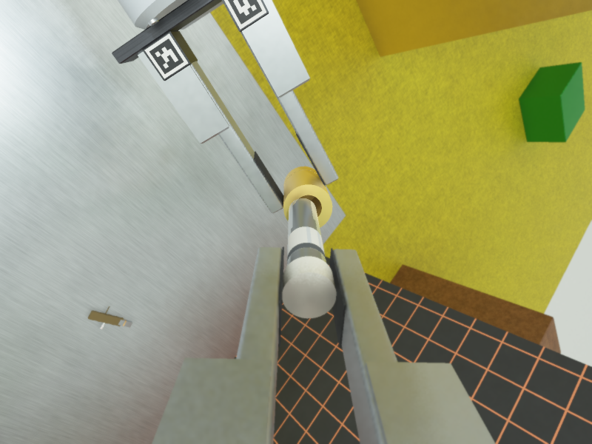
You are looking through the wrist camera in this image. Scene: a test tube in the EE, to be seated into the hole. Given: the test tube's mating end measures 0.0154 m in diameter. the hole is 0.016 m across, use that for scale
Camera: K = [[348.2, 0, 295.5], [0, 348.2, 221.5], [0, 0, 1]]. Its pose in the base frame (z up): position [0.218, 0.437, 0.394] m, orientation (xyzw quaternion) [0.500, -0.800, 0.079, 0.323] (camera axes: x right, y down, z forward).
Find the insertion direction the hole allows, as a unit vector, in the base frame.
[-0.10, -0.57, -0.82]
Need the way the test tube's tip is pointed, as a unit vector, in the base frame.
[-0.08, -0.59, -0.80]
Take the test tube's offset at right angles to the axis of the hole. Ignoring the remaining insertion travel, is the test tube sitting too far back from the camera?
No.
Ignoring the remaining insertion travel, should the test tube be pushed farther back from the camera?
Yes.
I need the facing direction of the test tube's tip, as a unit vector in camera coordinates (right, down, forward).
[-0.01, -0.38, 0.92]
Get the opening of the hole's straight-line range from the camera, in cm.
20.2 cm
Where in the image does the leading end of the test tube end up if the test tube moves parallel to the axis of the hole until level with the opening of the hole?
(301, 206)
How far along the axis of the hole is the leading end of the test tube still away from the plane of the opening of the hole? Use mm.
7.7 mm
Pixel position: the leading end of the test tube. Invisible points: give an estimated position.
(302, 210)
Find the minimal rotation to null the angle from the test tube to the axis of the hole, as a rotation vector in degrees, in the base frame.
[2, 1, -1]
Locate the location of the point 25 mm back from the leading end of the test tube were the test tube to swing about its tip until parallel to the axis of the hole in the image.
(304, 227)
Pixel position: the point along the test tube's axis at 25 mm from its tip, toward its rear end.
(303, 228)
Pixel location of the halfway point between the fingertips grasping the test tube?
(306, 265)
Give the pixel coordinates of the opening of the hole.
(308, 208)
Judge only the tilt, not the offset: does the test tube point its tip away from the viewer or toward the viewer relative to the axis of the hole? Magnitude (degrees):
toward, 1°
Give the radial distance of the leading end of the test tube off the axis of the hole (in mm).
3.8 mm
